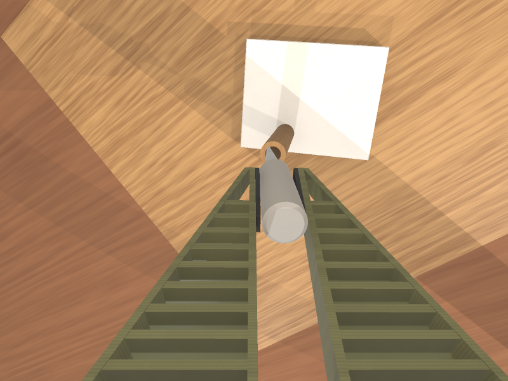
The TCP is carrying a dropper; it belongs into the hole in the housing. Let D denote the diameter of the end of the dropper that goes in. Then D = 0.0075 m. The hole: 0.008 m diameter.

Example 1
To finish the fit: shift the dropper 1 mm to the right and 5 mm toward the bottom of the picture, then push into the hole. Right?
No. Swing the dropper's tail end 10 deg to the left, pivoting on its tip. Then make that move, and guide it straight in.

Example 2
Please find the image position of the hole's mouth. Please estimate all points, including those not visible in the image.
(272, 154)

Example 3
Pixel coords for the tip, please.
(268, 148)

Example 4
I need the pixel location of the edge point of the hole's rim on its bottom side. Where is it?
(272, 161)

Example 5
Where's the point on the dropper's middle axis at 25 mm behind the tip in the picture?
(271, 162)

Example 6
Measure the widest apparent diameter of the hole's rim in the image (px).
16

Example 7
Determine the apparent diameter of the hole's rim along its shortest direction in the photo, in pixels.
15

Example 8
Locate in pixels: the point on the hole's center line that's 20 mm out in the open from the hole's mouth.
(267, 163)

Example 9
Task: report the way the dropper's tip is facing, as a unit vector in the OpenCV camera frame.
[-0.01, -0.35, 0.94]

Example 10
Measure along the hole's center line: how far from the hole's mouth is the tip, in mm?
Hard to tell when looking along the axis: roughly 0 to 15 mm. A side view would settle it.

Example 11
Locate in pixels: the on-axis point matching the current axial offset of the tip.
(270, 158)
